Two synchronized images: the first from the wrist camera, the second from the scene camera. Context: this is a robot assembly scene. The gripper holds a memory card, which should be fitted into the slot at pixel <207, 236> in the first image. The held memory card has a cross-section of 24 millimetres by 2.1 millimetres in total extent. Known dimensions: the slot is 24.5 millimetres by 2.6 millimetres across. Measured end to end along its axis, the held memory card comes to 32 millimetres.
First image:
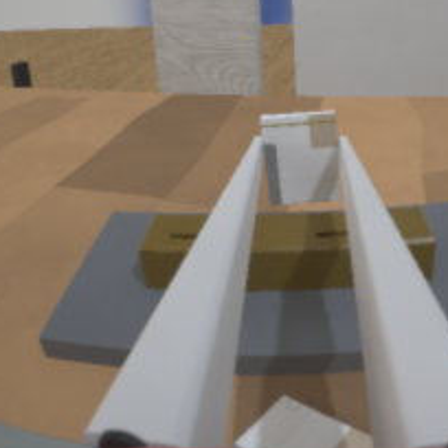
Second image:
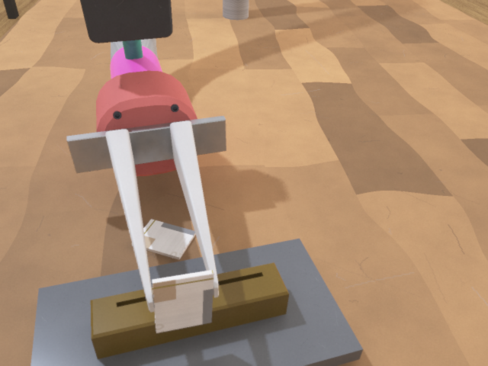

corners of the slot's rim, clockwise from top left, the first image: (170, 233), (247, 234), (246, 239), (168, 238)
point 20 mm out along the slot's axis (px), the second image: (240, 250)
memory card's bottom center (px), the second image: (184, 326)
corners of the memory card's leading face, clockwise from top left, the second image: (155, 329), (210, 318), (211, 322), (156, 333)
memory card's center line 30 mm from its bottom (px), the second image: (183, 279)
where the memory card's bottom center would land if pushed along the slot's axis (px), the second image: (184, 326)
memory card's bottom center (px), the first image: (305, 201)
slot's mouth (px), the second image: (239, 279)
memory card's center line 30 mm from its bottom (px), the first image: (298, 120)
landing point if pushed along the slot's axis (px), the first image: (305, 203)

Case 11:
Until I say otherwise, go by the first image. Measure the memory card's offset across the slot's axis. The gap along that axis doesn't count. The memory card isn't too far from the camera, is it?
Yes, it is.

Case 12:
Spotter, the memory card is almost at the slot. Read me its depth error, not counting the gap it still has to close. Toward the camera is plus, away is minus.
-16.2 mm
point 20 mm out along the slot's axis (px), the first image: (199, 180)

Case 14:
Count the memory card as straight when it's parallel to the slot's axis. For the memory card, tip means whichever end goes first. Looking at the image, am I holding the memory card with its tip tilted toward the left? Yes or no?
No

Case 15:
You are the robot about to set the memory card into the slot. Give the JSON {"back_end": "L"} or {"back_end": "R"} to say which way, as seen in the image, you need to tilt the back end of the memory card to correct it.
{"back_end": "R"}
